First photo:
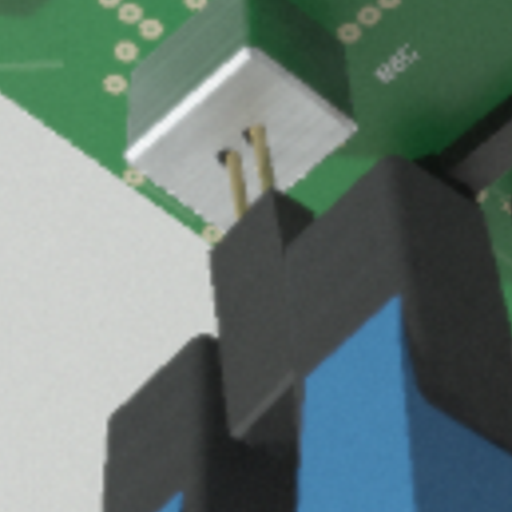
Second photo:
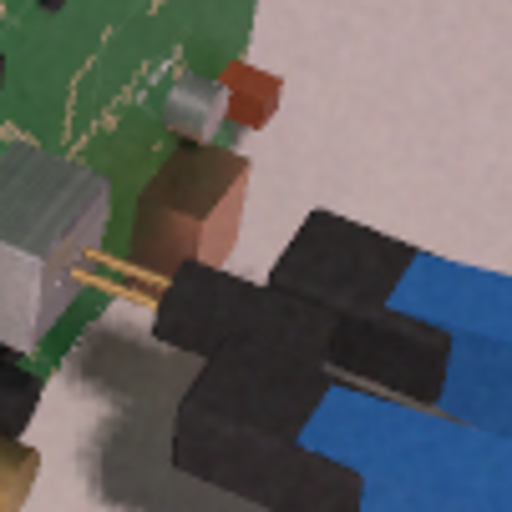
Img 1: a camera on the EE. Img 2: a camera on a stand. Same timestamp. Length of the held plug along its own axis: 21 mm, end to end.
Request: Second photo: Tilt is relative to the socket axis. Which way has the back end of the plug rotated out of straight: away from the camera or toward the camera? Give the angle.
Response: Away from the camera, 5.1°

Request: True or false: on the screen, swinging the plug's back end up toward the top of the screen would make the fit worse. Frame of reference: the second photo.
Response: True

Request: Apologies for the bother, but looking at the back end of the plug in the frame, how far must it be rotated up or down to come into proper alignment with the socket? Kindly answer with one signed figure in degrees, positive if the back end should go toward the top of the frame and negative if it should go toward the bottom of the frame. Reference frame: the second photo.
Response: -1.9°

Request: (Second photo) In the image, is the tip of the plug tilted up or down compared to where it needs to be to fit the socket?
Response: down
